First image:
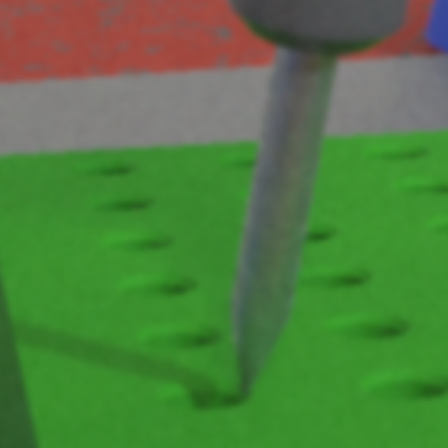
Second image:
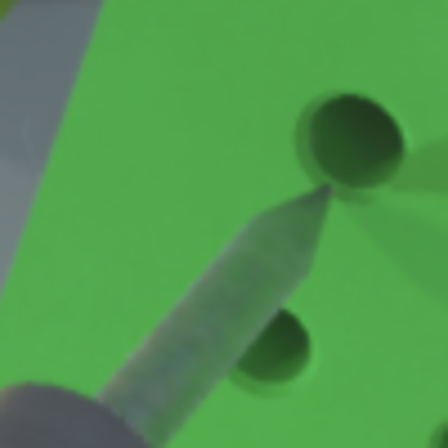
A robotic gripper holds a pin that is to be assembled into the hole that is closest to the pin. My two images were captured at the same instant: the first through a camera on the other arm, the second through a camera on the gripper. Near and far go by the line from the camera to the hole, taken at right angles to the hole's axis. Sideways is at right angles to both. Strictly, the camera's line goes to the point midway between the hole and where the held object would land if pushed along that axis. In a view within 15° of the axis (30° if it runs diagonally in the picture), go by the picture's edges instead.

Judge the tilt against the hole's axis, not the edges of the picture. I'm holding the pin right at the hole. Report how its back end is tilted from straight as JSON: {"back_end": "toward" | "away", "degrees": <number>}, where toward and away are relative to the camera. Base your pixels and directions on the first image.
{"back_end": "toward", "degrees": 8}
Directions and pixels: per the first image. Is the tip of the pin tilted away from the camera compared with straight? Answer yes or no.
yes
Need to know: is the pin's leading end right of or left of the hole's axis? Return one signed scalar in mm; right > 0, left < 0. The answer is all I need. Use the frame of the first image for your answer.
3
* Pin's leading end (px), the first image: [245, 391]
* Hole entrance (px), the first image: [204, 394]
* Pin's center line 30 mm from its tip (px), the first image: [306, 55]
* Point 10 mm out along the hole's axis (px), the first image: [202, 280]
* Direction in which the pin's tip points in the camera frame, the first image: [-0.07, 0.90, 0.43]
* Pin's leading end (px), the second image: [328, 188]
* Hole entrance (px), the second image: [353, 147]
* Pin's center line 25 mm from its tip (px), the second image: [148, 400]
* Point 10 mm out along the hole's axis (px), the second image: [316, 222]
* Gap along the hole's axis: 0 mm
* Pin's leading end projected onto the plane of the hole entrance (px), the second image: [329, 187]
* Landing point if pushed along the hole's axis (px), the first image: [245, 393]
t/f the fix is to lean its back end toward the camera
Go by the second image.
true
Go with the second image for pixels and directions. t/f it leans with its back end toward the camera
false
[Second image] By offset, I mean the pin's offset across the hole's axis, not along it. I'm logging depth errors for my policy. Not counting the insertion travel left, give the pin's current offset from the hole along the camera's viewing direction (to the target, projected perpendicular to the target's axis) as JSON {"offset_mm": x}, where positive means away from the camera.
{"offset_mm": 3}
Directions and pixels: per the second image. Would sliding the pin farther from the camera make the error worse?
Yes
